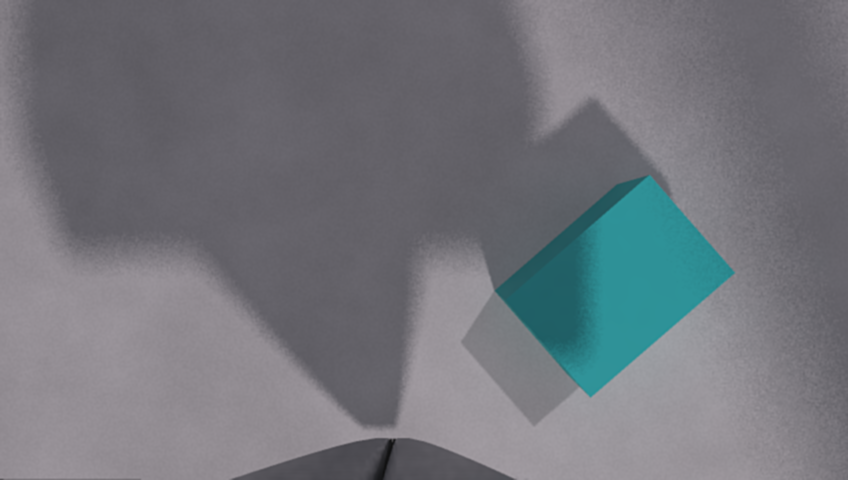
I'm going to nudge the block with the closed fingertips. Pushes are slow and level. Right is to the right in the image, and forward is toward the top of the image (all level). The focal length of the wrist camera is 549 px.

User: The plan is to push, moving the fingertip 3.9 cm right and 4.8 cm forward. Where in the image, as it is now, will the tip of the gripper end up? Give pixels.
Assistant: (541, 288)

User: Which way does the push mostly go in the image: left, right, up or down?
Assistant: up

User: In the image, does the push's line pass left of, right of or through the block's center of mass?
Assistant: Left of it

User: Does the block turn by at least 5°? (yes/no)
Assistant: yes
